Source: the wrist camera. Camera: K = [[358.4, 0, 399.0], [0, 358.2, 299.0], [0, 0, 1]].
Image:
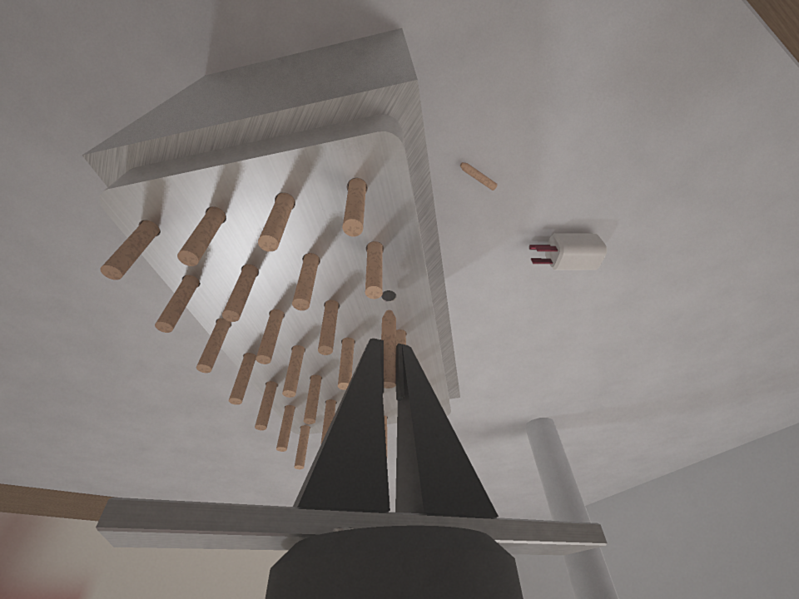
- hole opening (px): (388, 296)
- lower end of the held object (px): (389, 311)
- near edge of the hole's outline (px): (388, 290)
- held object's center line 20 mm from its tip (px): (388, 353)
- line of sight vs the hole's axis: 42.9°
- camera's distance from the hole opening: 15.8 cm
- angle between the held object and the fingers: 5.7°
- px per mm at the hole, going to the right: 2.3
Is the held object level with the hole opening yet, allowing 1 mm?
no
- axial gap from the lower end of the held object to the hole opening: 9.5 mm
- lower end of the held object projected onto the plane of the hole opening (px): (388, 296)
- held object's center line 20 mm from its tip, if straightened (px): (390, 349)
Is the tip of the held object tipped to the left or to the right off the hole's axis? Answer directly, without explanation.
right
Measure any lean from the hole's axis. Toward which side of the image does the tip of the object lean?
Right
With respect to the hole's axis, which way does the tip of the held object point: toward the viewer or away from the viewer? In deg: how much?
9.4° toward
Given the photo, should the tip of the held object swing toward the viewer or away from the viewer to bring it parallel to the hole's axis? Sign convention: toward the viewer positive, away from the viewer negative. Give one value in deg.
-9.4
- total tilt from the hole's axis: 9.6°
